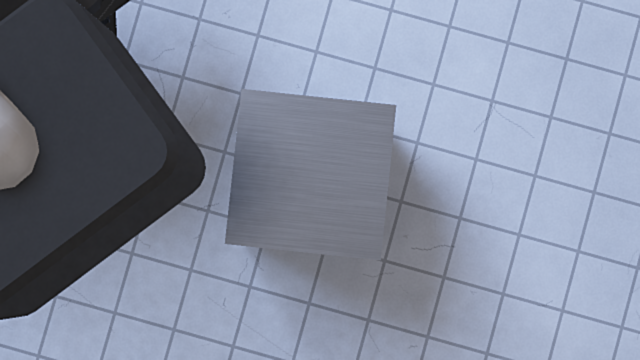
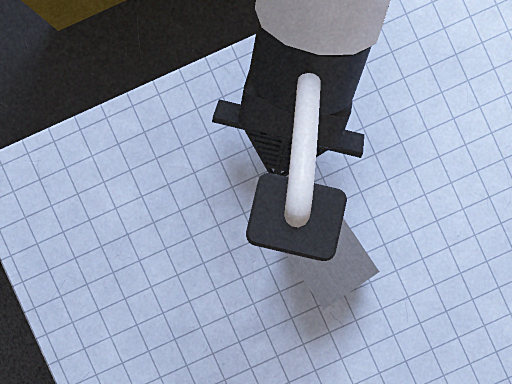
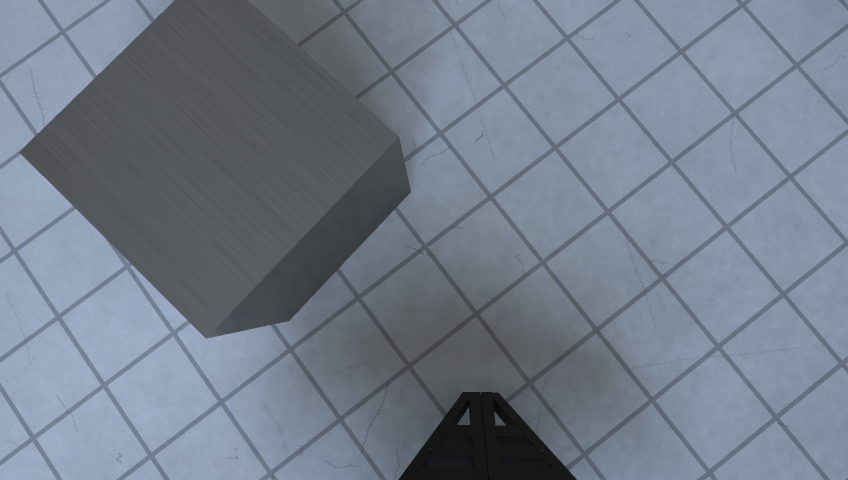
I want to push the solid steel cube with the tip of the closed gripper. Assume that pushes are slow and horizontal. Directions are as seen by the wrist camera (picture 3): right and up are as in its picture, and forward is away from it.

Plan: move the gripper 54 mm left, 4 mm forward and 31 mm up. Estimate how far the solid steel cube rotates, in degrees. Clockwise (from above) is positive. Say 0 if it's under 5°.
20

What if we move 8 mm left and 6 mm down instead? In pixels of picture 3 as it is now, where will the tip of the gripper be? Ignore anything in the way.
[447, 420]

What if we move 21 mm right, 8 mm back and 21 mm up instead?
[574, 321]

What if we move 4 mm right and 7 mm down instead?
[496, 423]

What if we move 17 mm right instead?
[546, 396]
